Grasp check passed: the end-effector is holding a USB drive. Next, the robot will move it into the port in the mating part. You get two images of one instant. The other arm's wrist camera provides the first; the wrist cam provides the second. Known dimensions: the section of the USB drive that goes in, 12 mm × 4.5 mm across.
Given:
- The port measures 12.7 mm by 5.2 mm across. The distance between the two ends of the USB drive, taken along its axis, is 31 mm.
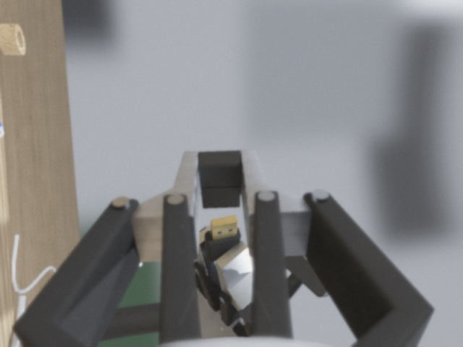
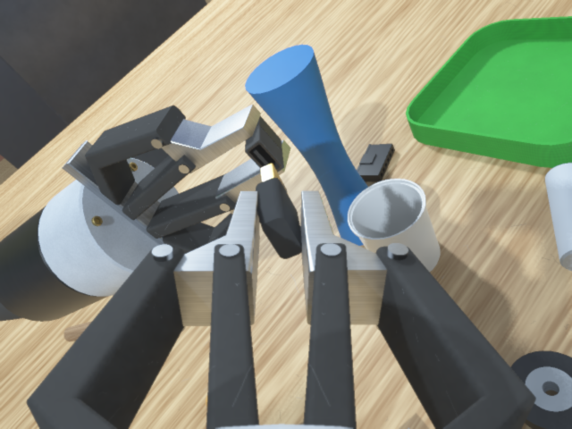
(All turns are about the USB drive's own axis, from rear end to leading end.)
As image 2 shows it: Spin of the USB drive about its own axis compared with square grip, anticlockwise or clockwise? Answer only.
anticlockwise
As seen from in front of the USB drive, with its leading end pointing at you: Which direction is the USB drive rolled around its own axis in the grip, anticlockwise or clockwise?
clockwise
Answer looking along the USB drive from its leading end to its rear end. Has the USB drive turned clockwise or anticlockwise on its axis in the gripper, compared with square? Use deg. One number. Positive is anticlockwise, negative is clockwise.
-24
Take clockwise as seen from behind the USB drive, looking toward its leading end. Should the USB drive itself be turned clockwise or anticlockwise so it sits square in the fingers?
clockwise
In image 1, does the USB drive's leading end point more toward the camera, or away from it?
toward
